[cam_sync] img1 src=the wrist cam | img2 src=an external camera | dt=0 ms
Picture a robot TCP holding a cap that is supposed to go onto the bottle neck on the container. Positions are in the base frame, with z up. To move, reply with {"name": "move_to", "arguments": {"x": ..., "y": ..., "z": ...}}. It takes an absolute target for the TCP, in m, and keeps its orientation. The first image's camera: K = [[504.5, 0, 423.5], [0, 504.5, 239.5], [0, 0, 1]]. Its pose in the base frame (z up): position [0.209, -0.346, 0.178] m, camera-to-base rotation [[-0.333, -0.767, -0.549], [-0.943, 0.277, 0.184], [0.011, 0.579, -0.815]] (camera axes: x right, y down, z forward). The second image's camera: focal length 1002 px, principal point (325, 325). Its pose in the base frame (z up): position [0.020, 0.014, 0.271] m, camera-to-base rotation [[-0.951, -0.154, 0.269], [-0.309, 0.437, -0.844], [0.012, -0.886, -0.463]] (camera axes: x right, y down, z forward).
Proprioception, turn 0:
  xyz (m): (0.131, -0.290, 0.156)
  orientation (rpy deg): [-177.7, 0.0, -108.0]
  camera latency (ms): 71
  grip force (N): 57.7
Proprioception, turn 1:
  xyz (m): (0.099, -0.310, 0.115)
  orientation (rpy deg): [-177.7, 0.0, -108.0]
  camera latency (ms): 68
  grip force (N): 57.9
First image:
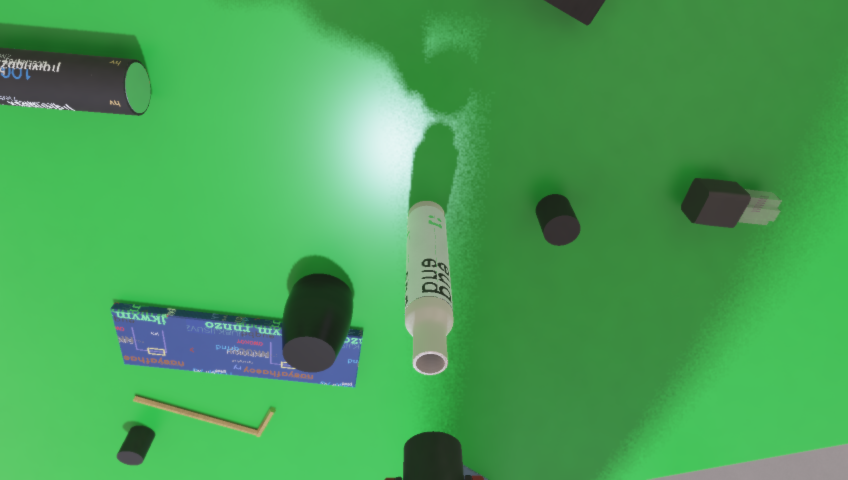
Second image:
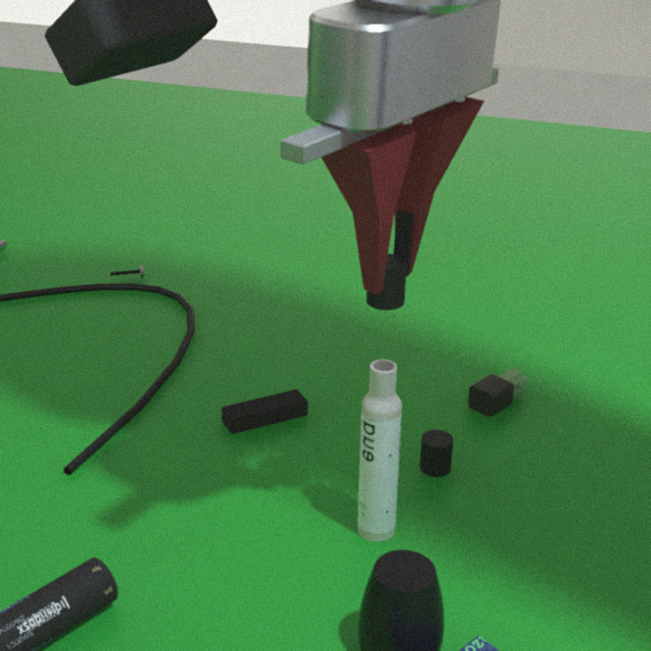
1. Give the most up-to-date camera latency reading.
68 ms
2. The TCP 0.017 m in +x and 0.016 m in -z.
{"name": "move_to", "arguments": {"x": 0.116, "y": -0.310, "z": 0.099}}
